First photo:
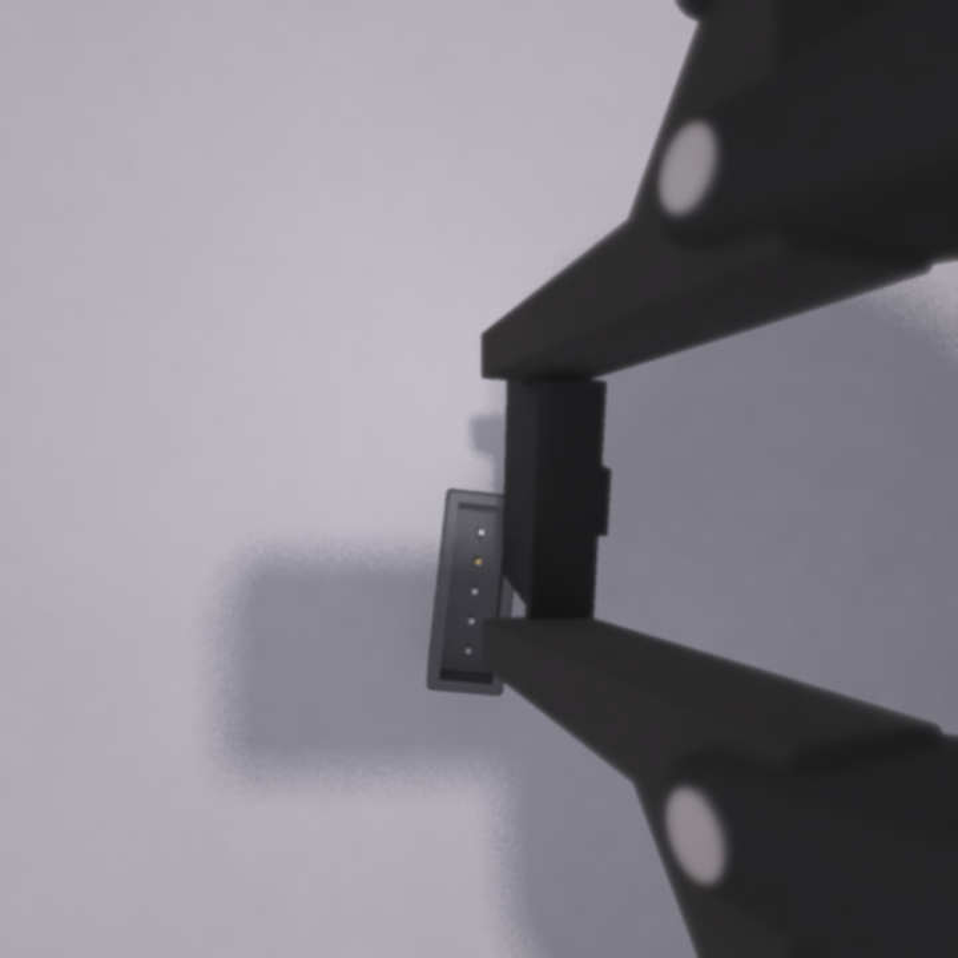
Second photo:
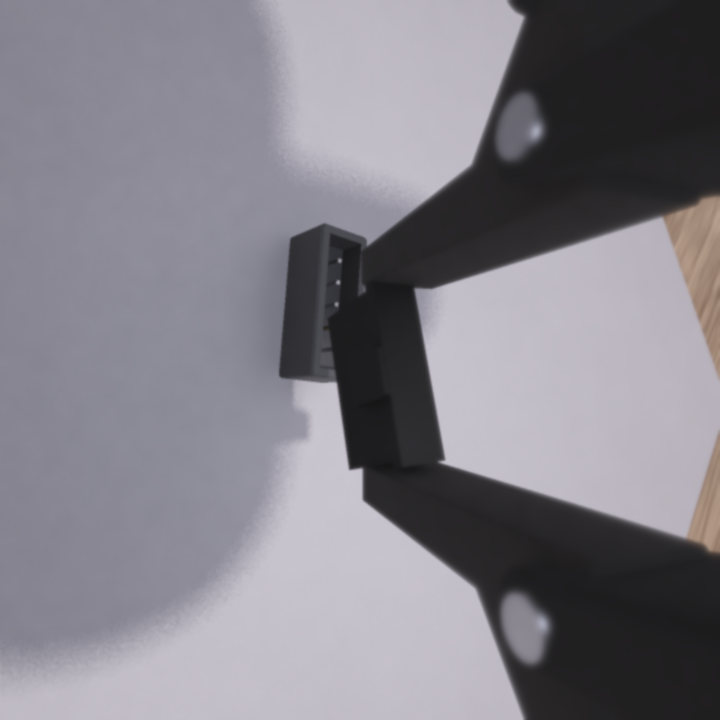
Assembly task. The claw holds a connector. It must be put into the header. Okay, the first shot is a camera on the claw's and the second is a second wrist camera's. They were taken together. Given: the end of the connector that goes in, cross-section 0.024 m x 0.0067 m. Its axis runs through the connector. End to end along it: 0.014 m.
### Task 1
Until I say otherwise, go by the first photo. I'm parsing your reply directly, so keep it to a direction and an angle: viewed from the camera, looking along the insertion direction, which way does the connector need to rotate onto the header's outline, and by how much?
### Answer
clockwise 7°

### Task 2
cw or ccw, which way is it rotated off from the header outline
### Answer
ccw

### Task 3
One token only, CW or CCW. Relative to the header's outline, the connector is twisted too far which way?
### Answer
CCW

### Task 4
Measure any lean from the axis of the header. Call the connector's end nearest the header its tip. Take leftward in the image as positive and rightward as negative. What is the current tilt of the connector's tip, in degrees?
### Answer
8°

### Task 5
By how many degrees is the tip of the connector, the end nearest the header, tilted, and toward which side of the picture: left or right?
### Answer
8° to the left

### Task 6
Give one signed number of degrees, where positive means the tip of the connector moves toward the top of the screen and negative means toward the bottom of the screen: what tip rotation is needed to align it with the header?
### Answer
-12

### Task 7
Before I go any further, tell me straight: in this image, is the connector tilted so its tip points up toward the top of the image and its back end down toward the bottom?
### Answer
Yes

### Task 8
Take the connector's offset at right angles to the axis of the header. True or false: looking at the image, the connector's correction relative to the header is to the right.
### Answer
False

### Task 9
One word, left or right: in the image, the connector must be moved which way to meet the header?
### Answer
left

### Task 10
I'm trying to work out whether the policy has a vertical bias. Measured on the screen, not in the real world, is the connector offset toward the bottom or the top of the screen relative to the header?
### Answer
Top

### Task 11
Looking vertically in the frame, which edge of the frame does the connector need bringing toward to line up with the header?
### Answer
The bottom edge

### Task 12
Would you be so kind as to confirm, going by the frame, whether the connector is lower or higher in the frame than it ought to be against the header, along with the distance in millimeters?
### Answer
Higher, 16.1 mm

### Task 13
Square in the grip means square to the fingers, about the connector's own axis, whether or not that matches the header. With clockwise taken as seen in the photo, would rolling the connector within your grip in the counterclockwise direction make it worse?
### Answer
Yes

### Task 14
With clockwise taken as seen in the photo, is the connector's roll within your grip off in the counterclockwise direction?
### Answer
Yes

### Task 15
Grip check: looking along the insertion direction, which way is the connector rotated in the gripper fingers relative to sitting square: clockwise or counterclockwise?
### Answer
Counterclockwise
